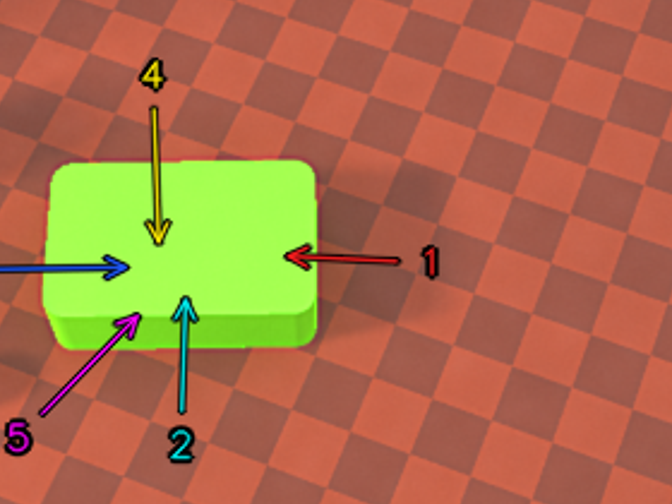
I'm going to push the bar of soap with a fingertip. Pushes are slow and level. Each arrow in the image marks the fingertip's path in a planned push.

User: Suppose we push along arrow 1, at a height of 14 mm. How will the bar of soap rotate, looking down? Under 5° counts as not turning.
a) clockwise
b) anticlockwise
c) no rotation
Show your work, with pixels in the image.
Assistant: The push goes from (397, 261) to (288, 256).
In the image, it goes mostly left.
The center of mass is at (184, 255). Projected to the push's height, it's at (183, 251).
The push's line passes through the center of mass.
Pushing left, through the center of mass, slides it with almost no turn.
Answer: c
